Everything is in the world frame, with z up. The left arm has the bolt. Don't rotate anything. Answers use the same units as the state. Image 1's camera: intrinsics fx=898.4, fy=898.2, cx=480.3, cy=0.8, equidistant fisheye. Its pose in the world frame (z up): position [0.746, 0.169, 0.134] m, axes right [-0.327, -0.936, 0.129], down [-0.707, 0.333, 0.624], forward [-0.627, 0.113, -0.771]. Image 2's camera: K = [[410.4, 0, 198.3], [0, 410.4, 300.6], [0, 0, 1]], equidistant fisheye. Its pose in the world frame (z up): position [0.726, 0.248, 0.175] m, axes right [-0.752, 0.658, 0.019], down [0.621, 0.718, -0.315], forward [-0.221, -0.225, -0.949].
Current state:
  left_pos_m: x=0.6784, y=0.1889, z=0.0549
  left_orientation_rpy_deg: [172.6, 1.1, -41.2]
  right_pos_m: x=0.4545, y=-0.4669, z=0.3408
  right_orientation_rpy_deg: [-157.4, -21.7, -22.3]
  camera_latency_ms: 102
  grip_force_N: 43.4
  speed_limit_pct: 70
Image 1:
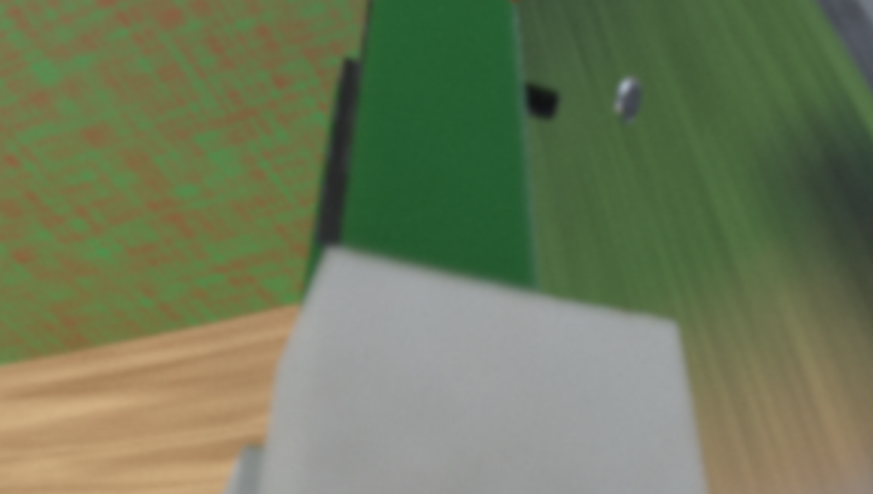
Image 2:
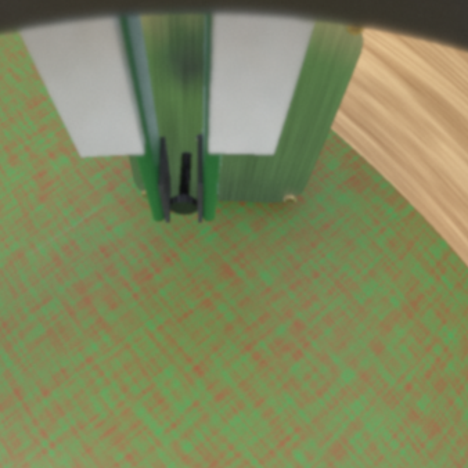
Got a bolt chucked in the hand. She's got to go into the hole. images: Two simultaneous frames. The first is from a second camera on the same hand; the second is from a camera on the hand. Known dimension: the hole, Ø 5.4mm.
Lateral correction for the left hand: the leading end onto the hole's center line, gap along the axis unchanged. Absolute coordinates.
x=0.6740, y=0.1930, z=0.0436
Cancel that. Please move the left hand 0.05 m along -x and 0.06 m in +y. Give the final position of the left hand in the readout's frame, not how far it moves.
x=0.6284, y=0.2489, z=0.0549
